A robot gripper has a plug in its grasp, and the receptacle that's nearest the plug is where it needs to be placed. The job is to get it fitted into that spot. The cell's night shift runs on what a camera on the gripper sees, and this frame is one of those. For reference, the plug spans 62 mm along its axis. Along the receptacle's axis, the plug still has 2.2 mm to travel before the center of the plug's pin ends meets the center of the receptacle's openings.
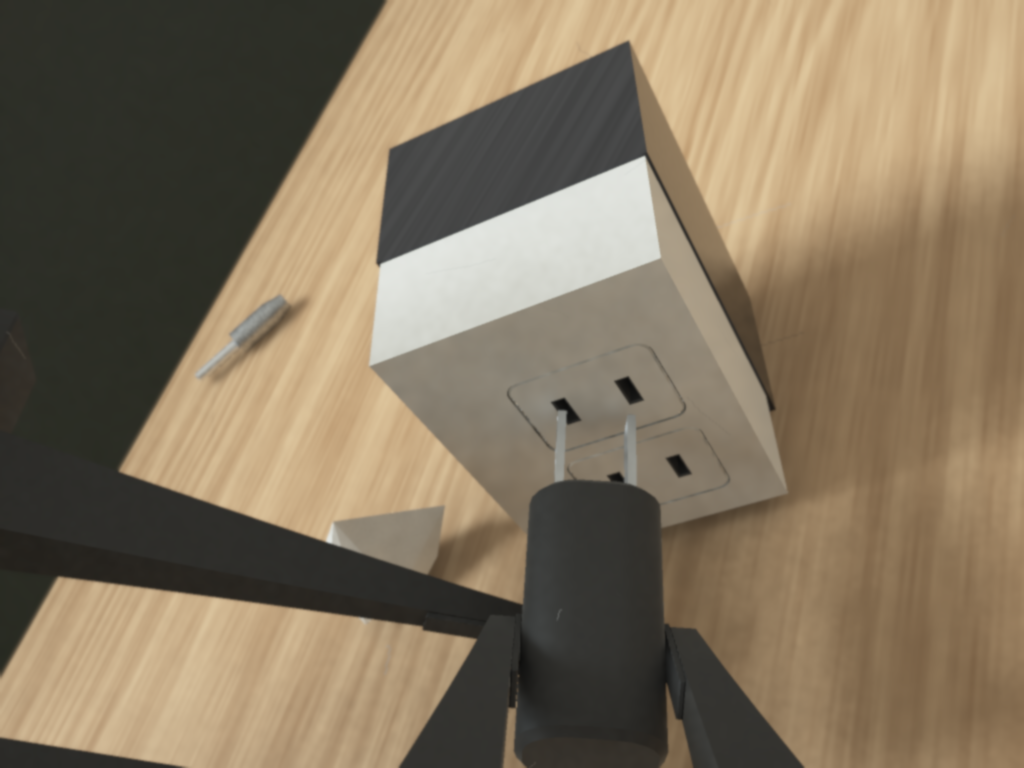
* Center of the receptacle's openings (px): [597, 401]
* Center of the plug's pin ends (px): [595, 421]
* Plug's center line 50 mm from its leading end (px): [591, 679]
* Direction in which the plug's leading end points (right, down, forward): [0.07, -0.78, 0.63]
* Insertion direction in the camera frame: [-0.01, -0.76, 0.66]
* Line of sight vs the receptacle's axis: 50°
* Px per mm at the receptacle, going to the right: 5.4
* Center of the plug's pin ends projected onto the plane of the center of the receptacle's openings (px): [594, 412]
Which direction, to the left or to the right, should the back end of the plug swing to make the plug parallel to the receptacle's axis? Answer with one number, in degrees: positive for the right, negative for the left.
4
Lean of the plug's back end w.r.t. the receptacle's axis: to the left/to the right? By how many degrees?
Left, 4°
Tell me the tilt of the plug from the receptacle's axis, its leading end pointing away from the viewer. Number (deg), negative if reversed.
-2
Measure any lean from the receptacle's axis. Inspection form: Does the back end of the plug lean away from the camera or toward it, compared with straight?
The back end leans 2° away from the camera.
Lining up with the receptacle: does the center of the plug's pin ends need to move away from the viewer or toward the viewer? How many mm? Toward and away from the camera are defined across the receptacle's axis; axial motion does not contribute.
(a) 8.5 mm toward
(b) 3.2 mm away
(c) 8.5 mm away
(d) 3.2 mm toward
d
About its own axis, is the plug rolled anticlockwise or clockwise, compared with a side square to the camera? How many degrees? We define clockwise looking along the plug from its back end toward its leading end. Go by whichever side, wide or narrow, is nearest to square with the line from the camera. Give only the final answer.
Clockwise, 4°
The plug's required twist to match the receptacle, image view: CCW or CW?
CCW
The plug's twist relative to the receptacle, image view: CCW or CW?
CW
